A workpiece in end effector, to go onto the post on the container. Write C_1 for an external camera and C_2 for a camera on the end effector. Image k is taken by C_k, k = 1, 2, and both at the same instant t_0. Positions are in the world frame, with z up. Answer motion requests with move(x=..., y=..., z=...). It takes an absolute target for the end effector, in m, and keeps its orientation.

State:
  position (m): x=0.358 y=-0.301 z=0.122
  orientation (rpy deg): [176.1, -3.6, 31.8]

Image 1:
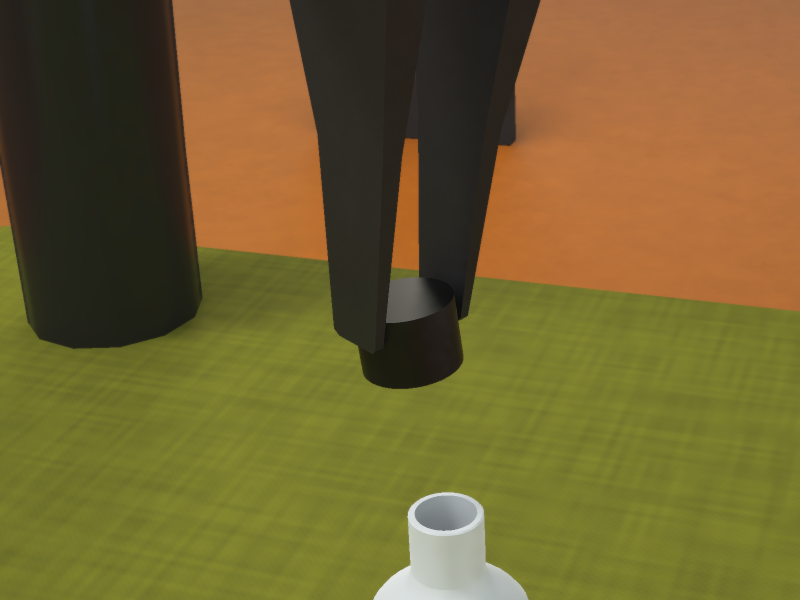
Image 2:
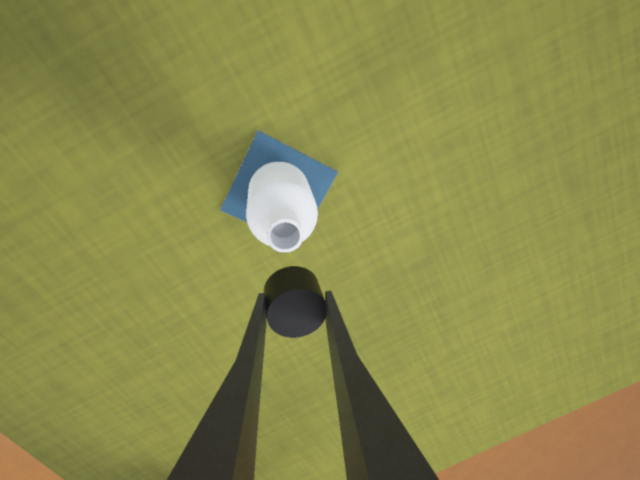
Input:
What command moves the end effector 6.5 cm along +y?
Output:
move(x=0.358, y=-0.236, z=0.122)
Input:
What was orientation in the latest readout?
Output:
[176.1, -3.6, 31.8]
